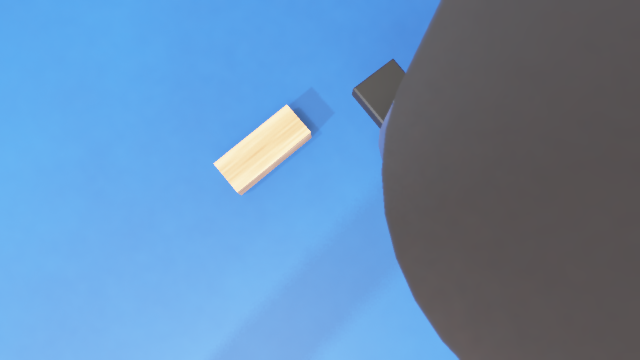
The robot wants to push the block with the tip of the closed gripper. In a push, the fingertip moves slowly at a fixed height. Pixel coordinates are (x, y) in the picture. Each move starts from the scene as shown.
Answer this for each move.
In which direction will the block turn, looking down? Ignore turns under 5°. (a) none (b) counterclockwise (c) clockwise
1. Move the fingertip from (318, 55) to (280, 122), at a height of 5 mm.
a
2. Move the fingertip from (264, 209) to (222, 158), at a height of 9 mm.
c
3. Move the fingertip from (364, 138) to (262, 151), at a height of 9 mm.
b
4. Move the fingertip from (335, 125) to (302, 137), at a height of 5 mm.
a
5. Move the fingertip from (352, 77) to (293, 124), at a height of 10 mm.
a
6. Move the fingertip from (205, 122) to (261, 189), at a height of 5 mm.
b
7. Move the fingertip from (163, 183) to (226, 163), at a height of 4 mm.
a
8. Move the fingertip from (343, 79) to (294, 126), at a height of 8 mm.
a
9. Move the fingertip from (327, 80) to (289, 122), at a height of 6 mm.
a
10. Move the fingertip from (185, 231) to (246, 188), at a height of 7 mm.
b
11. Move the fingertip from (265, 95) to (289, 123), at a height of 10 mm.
c
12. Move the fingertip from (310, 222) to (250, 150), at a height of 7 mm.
c
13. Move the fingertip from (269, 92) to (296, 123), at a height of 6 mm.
c
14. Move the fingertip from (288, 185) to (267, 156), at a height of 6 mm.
a
